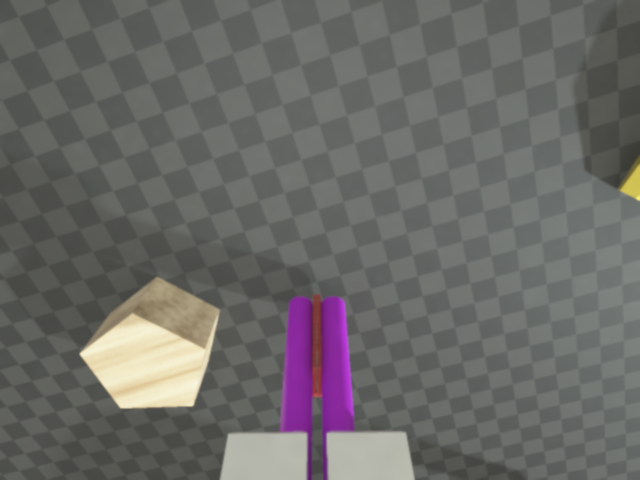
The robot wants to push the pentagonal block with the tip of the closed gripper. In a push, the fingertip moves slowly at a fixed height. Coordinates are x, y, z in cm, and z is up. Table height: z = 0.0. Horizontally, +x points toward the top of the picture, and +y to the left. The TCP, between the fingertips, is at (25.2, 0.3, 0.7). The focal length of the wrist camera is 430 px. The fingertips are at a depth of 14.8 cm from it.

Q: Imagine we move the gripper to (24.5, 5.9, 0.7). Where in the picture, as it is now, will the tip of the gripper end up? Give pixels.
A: (157, 326)

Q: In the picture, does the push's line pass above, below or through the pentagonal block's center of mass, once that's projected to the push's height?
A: Above it

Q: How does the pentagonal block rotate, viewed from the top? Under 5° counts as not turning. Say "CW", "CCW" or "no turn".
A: CCW

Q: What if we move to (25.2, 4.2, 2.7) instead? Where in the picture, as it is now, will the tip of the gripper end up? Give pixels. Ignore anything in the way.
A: (184, 347)

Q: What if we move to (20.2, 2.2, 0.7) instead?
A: (268, 416)

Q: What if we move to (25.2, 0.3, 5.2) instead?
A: (317, 410)
